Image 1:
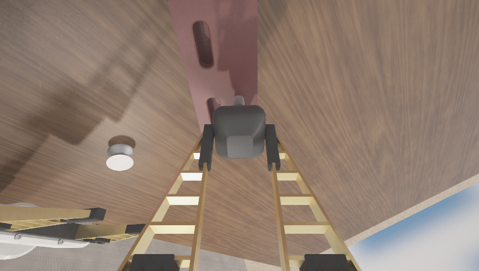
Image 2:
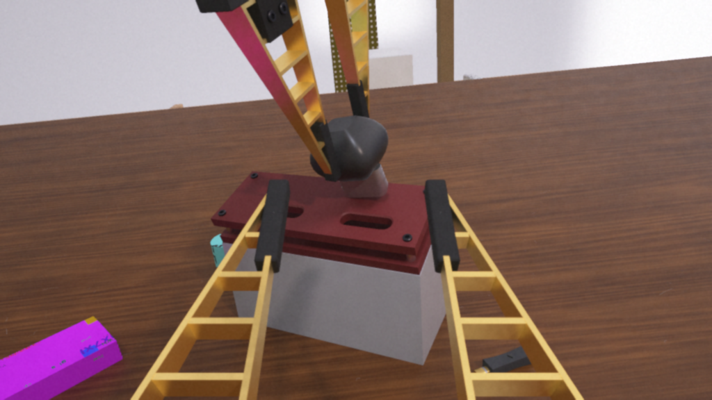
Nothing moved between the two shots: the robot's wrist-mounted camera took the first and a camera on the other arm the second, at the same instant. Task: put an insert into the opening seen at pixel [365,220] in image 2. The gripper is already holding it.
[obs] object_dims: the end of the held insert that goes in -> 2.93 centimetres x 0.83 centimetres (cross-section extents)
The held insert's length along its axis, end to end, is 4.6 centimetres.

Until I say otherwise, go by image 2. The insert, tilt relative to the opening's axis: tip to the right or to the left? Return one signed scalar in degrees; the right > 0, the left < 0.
8
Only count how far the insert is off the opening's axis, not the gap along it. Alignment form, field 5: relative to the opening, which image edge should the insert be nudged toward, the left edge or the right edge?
Left edge
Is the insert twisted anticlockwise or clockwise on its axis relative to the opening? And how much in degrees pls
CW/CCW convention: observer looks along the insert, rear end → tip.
clockwise, 2 deg
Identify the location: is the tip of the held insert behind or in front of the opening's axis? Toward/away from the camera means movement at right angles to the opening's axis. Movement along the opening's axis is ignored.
behind
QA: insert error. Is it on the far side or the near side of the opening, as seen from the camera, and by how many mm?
Far side, 19.3 mm
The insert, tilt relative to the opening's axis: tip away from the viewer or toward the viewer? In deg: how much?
toward, 7 deg
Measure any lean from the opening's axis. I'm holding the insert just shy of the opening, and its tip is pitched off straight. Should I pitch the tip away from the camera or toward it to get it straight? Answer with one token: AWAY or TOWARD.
AWAY
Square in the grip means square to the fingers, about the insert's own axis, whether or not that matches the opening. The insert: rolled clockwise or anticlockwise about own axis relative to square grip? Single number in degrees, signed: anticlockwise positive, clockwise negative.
1
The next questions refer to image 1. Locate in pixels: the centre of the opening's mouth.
[215, 113]
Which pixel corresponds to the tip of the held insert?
[238, 109]
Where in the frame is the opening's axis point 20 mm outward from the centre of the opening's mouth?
[213, 131]
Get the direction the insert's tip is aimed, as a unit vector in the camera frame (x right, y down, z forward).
[-0.02, -0.59, 0.81]
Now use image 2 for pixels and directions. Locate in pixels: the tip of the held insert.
[367, 193]
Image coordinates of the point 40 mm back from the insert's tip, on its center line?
[343, 134]
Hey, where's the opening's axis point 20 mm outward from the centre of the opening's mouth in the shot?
[358, 192]
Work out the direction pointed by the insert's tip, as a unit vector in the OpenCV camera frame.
[0.34, 0.79, 0.51]
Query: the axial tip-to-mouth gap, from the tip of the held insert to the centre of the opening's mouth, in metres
0.0029 m
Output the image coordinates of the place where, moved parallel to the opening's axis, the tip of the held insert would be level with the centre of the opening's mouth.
[368, 197]
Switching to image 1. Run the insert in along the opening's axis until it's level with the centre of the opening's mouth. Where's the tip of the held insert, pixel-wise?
[238, 107]
